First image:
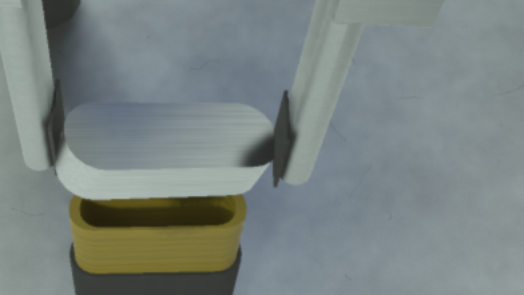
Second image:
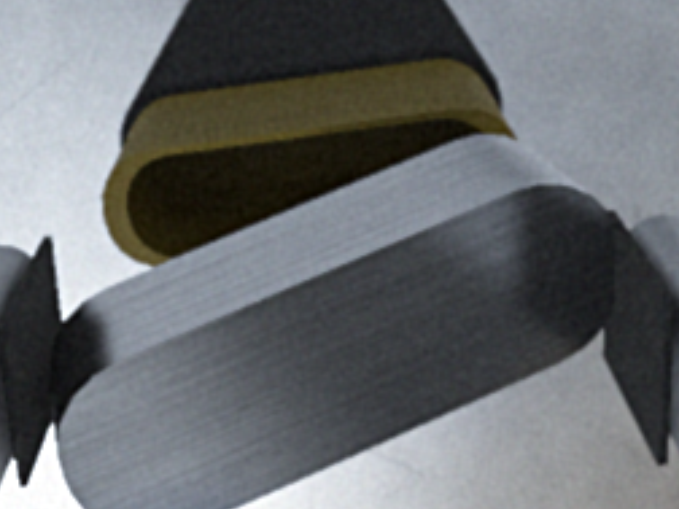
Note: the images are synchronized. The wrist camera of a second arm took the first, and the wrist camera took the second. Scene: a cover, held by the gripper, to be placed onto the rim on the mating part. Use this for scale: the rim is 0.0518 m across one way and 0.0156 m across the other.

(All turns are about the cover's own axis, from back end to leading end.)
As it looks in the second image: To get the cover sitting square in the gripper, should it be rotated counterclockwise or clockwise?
clockwise

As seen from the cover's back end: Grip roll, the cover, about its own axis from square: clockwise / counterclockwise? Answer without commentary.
counterclockwise

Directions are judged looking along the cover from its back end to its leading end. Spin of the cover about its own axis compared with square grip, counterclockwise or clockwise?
counterclockwise

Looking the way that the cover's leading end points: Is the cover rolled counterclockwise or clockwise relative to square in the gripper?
counterclockwise
